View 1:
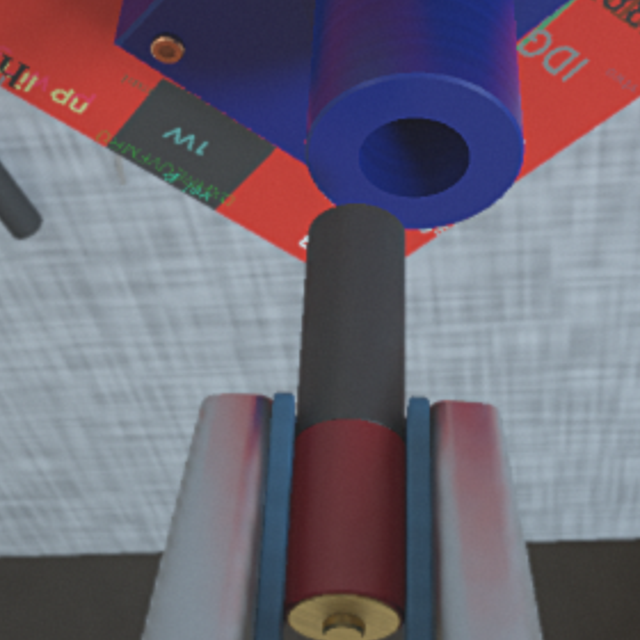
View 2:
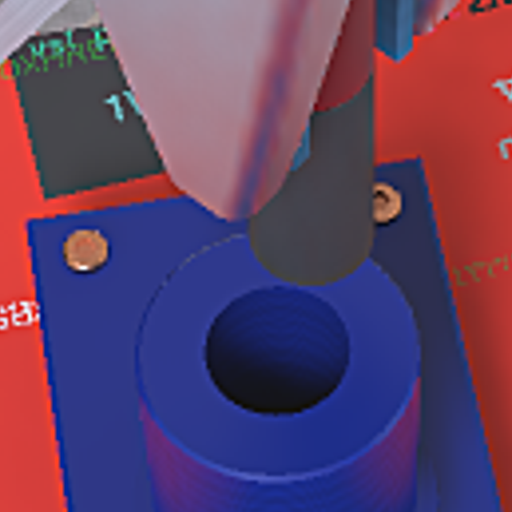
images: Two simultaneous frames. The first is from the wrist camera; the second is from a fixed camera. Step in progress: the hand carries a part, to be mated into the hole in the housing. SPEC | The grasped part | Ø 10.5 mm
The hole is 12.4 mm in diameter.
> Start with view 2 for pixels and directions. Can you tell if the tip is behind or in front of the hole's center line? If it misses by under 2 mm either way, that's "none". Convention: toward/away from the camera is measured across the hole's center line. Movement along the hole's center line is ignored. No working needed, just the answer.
Behind
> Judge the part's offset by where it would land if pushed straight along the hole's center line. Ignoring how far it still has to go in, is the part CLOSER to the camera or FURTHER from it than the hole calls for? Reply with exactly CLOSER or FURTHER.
FURTHER
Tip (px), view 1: (356, 234)
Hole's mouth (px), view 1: (414, 158)
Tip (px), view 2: (311, 233)
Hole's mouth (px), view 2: (277, 350)
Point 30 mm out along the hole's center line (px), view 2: (268, 165)
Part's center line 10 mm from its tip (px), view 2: (309, 170)
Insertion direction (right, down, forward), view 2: [-0.01, 0.56, 0.83]
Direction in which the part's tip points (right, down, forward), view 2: [-0.01, 0.56, 0.83]
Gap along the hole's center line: 10.4 mm
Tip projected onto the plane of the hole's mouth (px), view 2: (313, 294)
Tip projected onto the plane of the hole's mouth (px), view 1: (359, 163)
